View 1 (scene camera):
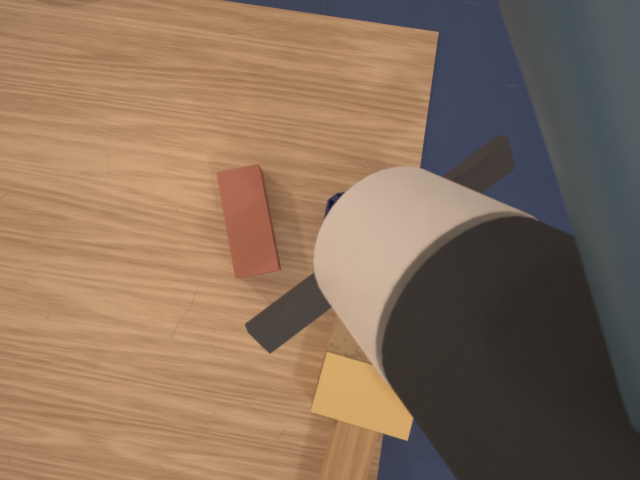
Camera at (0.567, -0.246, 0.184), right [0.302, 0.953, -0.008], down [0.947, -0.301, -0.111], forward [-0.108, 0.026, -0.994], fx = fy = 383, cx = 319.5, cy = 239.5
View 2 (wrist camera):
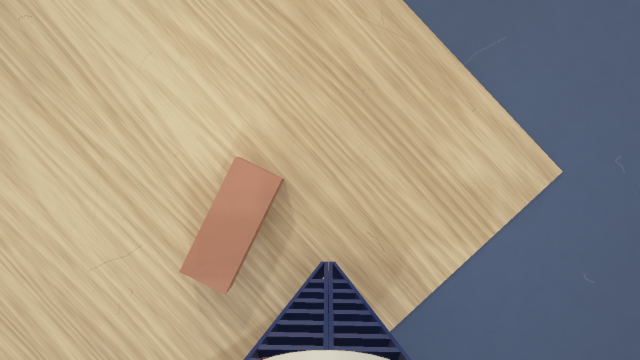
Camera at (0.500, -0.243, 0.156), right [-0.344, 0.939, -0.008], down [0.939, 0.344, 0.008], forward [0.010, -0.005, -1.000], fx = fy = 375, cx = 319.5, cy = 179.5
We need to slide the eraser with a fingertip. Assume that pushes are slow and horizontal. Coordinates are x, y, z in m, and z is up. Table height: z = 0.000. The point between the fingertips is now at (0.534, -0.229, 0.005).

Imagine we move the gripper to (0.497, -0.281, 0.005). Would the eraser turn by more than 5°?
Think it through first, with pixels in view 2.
The push goes from (328, 268) to (237, 138).
In view 2, it goes mostly up.
The center of mass is at (233, 223).
The push's line passes right of the center of mass.
Pushing up, right of the center of mass, turns it counterclockwise.
Answer: Yes
